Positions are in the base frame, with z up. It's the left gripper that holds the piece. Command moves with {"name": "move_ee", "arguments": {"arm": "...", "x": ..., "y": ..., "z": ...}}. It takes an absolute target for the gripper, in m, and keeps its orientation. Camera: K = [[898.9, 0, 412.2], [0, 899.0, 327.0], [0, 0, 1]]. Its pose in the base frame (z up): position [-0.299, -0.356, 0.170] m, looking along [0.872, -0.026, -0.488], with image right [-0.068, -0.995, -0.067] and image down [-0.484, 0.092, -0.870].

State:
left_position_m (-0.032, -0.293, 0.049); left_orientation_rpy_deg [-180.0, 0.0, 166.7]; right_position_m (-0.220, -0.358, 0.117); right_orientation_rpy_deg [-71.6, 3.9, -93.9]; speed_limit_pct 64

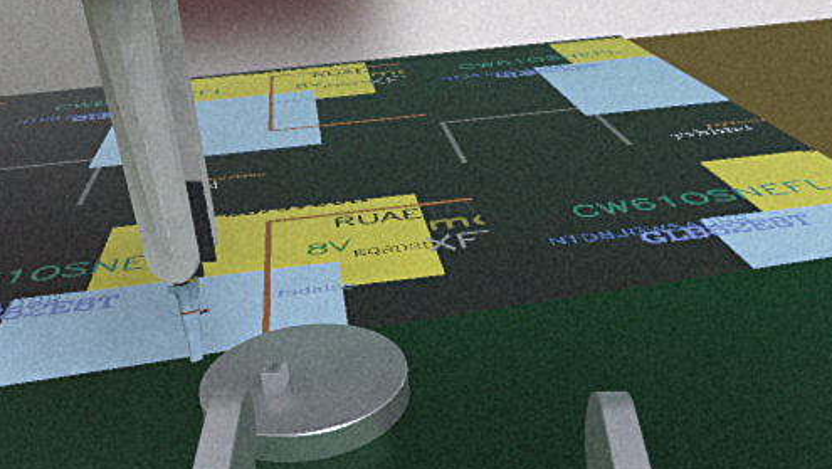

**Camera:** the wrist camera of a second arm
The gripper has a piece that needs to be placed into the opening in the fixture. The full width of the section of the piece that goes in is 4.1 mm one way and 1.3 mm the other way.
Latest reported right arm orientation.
[-71.6, 3.9, -93.9]
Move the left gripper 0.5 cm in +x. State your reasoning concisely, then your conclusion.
Now at (-0.032, -0.293, 0.049)
Move by (0.005, 0.000, 0.000)
x: -0.032 + 0.005 = -0.027
y: -0.293 + 0.000 = -0.293
z: 0.049 + 0.000 = 0.049
Answer: {"name": "move_ee", "arguments": {"arm": "left", "x": -0.027, "y": -0.293, "z": 0.049}}
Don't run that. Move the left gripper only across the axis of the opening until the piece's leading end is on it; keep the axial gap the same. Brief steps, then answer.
Now at (-0.032, -0.293, 0.049)
Move by (-0.008, -0.026, 0.000)
x: -0.032 - 0.008 = -0.040
y: -0.293 - 0.026 = -0.319
z: 0.049 + 0.000 = 0.049
Answer: {"name": "move_ee", "arguments": {"arm": "left", "x": -0.040, "y": -0.319, "z": 0.049}}
